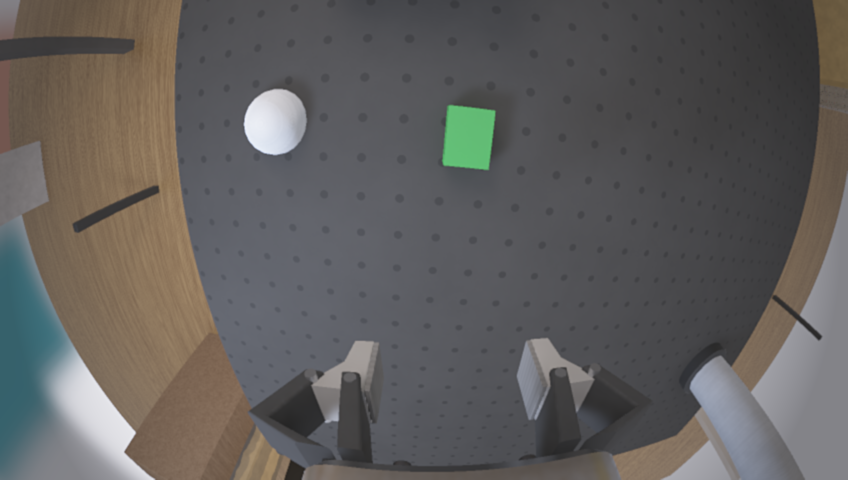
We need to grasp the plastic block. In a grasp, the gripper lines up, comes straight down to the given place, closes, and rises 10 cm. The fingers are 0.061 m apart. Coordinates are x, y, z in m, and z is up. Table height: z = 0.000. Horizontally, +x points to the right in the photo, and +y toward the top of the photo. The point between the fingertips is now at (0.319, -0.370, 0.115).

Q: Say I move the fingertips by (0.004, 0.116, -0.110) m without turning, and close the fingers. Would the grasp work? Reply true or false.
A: false
